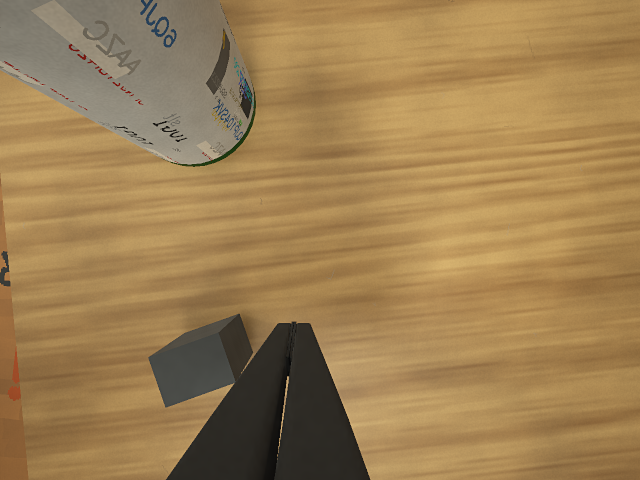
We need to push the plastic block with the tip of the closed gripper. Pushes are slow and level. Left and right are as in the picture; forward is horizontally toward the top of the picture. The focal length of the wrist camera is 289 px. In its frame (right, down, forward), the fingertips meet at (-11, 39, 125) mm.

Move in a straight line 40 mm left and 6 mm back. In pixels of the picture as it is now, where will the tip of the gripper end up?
(202, 343)

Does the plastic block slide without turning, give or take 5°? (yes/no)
no
